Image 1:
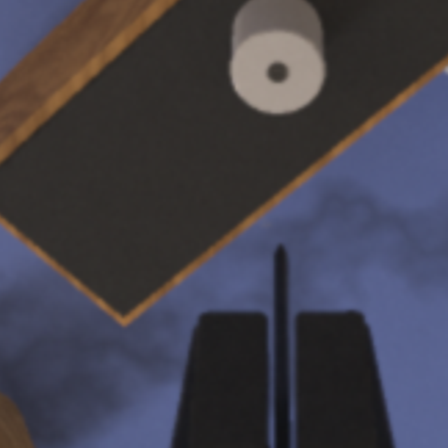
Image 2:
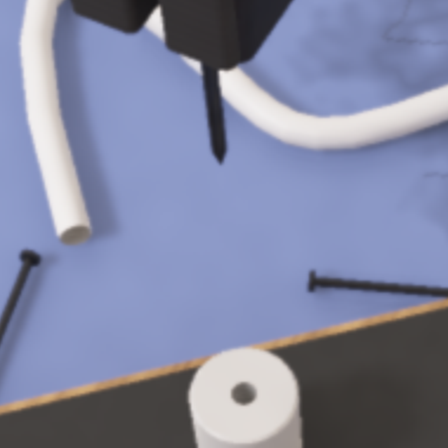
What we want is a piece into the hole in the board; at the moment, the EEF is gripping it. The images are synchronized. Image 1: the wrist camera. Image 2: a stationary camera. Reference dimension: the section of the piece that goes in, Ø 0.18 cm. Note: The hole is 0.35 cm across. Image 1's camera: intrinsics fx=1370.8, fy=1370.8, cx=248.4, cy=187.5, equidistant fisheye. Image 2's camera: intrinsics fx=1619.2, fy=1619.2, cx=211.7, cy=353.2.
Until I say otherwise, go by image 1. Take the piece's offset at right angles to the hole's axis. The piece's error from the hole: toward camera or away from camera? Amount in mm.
Toward camera, 0.7 mm.
